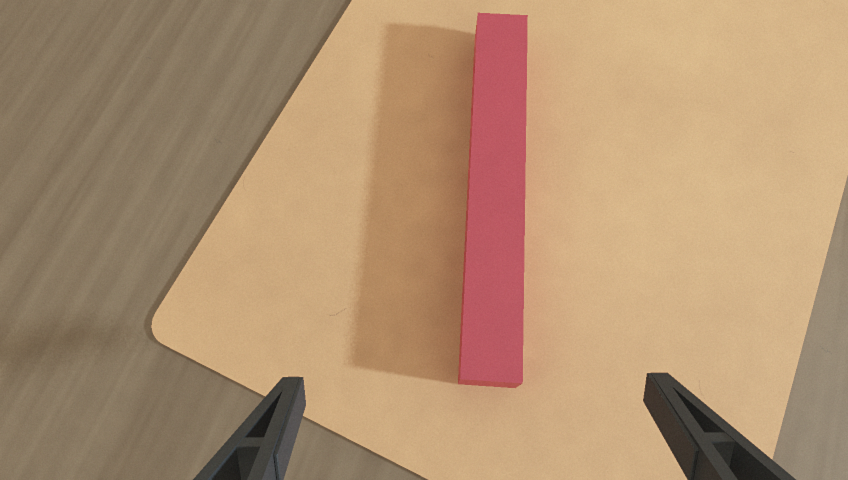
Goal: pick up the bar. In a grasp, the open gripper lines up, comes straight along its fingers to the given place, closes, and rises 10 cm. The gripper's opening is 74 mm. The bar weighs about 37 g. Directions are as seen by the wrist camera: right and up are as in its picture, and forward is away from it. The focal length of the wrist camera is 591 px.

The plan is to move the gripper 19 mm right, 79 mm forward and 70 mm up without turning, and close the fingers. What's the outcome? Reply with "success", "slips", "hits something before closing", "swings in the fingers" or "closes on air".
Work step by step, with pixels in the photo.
Open fingertips: [403, 134] and [614, 131]
Their height above the table: 14 mm
Way in: clear.
The fingers overlap it by 6 mm from their tips.
Width at the pads: 19 mm
Once gripped, the pads press on it about 10° from head-on.
Weight: about 37 g
Center of mass: [495, 187]
The pads can hold that.
Answer: success
